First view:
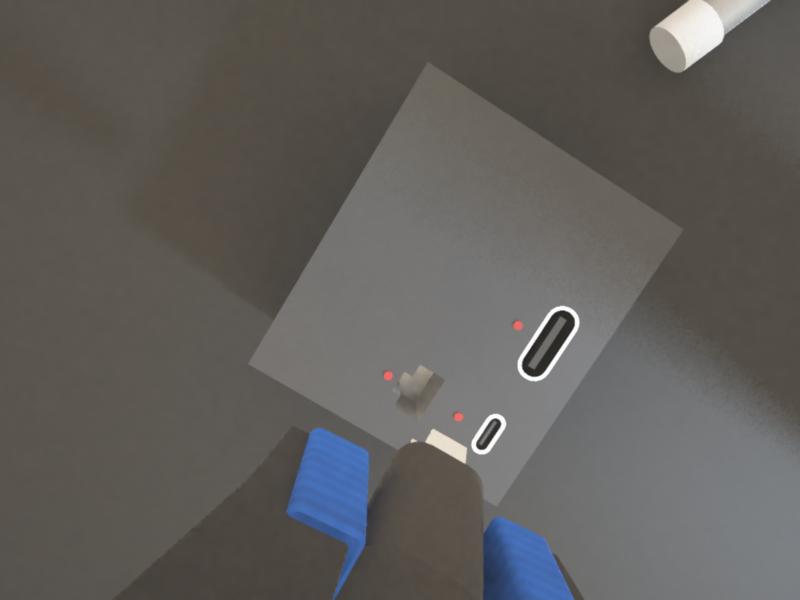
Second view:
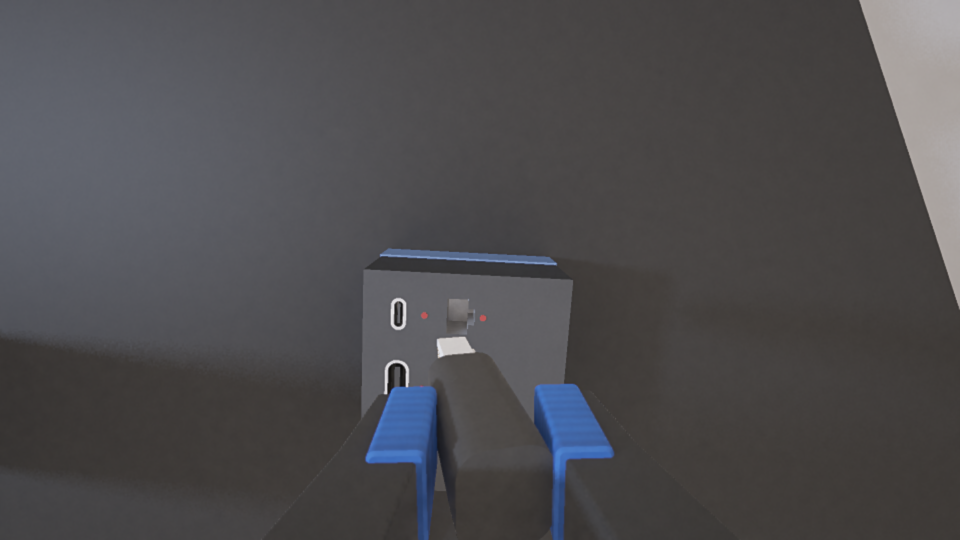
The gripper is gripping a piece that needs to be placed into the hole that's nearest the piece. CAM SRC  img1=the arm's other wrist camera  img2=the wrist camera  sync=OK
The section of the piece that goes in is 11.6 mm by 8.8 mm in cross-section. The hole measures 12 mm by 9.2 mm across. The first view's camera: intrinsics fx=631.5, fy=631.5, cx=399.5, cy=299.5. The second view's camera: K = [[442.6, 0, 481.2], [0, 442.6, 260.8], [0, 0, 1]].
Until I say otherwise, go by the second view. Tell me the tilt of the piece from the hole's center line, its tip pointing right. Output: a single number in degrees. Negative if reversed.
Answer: -11
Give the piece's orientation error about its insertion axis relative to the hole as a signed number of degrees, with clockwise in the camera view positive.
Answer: -3°
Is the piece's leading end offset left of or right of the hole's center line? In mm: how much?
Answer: 0.5 mm left
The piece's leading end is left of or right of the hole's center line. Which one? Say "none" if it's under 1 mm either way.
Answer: none
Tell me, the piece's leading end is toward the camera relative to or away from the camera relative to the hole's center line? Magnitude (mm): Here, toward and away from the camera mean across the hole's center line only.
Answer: 0.5 mm toward
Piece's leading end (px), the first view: (433, 466)
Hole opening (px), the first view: (419, 393)
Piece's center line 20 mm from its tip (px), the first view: (422, 511)
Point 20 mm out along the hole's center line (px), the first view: (425, 423)
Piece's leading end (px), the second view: (451, 360)
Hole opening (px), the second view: (457, 316)
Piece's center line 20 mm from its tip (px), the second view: (466, 398)
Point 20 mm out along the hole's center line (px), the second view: (455, 336)
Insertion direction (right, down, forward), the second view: [-0.03, -0.16, 0.99]
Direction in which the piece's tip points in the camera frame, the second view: [-0.22, -0.17, 0.96]
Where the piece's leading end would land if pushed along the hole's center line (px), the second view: (455, 315)
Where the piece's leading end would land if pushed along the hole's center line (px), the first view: (419, 396)
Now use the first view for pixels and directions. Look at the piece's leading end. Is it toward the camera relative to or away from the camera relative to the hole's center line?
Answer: Away
